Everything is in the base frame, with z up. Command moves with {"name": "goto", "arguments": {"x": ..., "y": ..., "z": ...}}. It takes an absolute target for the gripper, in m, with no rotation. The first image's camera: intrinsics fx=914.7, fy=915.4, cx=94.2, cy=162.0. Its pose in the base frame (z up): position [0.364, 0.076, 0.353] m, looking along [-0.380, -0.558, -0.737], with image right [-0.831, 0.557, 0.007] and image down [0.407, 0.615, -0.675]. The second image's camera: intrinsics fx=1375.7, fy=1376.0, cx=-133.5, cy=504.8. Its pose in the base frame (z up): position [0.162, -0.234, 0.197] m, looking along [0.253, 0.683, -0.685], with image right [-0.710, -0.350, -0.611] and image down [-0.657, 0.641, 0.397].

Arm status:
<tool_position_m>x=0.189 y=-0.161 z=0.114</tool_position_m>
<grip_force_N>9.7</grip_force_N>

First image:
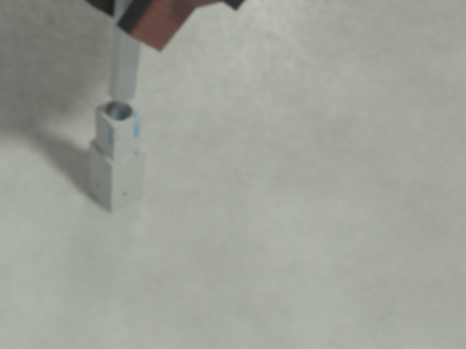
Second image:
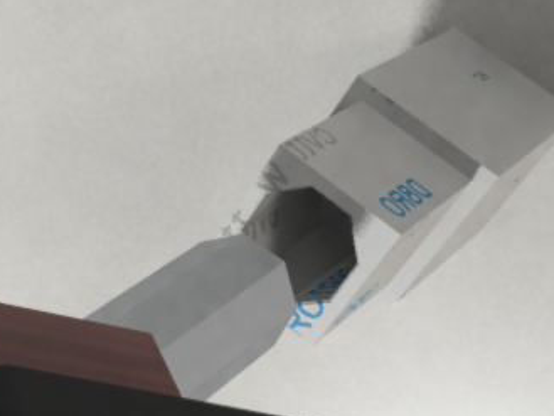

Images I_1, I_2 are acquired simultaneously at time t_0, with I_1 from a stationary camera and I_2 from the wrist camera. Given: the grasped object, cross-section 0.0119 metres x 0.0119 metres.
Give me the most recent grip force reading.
9.7 N

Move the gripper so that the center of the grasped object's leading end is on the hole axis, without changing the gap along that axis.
{"name": "goto", "arguments": {"x": 0.189, "y": -0.163, "z": 0.114}}

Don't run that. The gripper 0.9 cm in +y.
{"name": "goto", "arguments": {"x": 0.189, "y": -0.152, "z": 0.114}}
